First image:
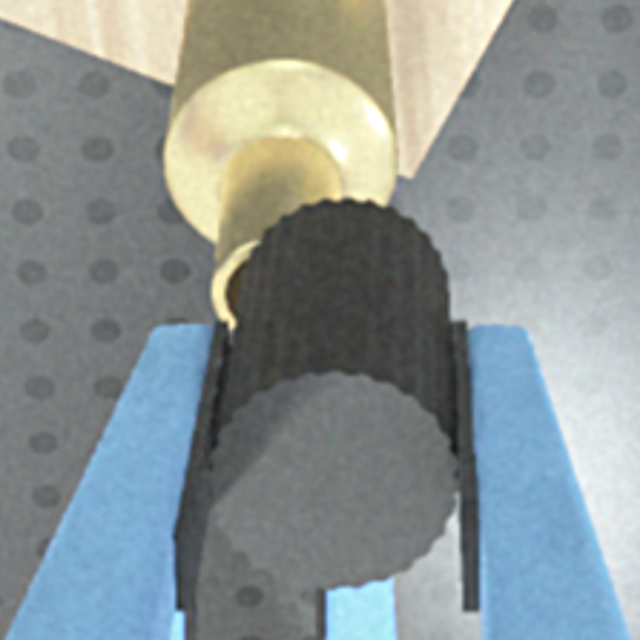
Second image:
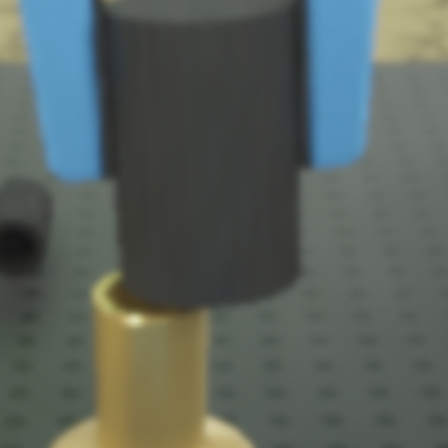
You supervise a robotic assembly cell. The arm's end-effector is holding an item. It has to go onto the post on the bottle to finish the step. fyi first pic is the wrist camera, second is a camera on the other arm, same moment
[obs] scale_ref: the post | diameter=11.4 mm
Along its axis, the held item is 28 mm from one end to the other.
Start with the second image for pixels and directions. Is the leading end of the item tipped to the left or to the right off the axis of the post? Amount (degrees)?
Right, 3°

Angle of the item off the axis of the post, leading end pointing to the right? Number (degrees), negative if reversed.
3

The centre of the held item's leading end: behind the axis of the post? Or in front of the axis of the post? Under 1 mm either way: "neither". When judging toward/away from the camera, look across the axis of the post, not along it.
Behind

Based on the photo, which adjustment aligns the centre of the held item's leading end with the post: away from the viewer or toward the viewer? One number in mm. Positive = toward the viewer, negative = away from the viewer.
1.3

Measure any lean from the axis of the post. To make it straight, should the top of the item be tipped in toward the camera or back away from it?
It should be tipped 7 degrees in toward the camera.

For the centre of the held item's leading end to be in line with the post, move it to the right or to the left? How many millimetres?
Left, 6.0 mm
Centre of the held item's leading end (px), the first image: [345, 291]
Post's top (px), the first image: [277, 294]
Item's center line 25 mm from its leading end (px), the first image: [334, 461]
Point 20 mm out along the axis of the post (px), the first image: [271, 451]
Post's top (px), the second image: [150, 292]
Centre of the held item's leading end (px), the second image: [210, 274]
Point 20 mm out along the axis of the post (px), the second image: [149, 105]
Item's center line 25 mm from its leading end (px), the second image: [200, 28]
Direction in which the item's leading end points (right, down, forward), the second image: [0.05, 0.94, 0.33]
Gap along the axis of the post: 1.3 mm
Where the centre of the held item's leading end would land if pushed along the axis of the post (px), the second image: [210, 286]
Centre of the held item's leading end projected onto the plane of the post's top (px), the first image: [345, 282]

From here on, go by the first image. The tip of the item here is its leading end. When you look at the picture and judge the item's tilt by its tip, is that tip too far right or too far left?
The tip is too far right.

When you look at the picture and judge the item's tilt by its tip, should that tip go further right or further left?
The tip should go further left.
